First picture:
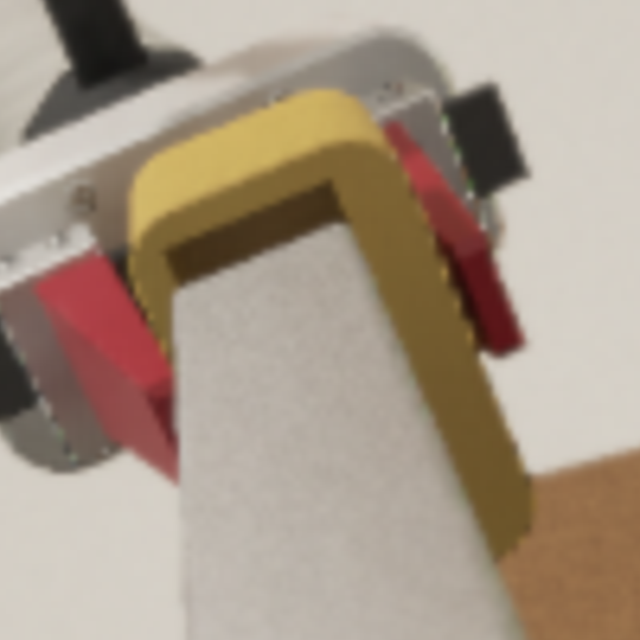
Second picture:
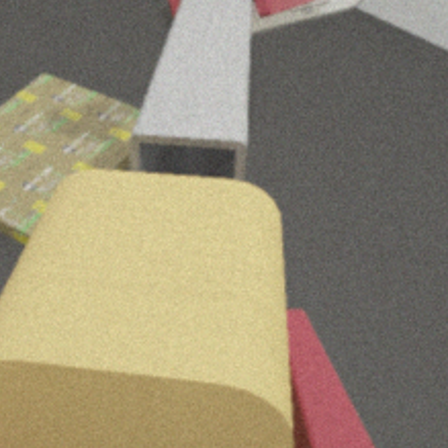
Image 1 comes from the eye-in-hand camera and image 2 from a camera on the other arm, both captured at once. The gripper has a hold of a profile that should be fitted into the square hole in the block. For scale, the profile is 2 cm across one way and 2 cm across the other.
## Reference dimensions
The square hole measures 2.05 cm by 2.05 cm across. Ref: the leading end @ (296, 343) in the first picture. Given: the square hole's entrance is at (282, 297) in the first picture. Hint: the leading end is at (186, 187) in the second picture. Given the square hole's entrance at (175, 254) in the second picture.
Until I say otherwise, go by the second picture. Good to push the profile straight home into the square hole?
Yes. It's lined up and straight, so push it straight in.
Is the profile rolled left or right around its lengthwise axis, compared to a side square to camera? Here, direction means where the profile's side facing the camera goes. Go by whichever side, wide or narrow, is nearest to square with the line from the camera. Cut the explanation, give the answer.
Left
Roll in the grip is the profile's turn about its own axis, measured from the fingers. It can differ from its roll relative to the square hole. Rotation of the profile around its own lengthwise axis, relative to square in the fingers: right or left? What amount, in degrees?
Right, 20.7 degrees
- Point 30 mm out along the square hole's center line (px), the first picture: (301, 372)
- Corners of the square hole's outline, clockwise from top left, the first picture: (161, 250), (330, 179), (398, 342), (235, 410)
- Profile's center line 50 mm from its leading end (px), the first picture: (337, 510)
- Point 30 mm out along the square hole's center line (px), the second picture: (192, 156)
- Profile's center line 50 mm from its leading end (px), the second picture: (205, 78)
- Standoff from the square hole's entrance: 19 mm
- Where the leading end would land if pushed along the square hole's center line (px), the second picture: (173, 255)
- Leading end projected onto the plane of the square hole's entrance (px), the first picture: (284, 297)
